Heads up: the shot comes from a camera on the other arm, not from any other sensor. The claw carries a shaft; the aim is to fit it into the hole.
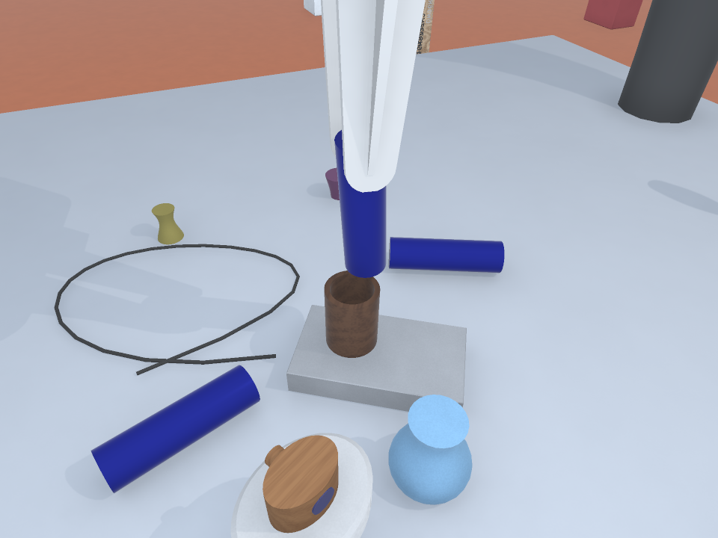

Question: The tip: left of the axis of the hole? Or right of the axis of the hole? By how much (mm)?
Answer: 6.5 mm right
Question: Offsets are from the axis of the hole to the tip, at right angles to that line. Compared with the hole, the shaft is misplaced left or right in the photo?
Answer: Right
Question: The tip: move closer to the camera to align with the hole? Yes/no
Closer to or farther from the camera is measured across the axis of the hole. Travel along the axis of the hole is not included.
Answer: yes
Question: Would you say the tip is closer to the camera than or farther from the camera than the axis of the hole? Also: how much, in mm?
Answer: 15.9 mm farther
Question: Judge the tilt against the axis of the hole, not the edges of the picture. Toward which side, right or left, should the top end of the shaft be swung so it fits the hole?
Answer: right
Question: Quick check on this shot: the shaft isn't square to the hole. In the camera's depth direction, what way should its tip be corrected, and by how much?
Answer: Toward the camera, 6.6°
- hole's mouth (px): (352, 288)
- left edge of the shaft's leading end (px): (344, 262)
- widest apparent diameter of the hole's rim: 45 px
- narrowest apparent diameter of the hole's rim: 31 px
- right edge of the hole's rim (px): (374, 289)
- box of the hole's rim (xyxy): [329, 273, 374, 304]
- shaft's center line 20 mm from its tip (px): (364, 234)
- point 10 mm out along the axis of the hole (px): (352, 273)
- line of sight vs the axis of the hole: 46.9 degrees
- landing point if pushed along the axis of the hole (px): (365, 268)
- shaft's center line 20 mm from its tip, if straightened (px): (366, 231)
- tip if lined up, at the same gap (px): (352, 282)
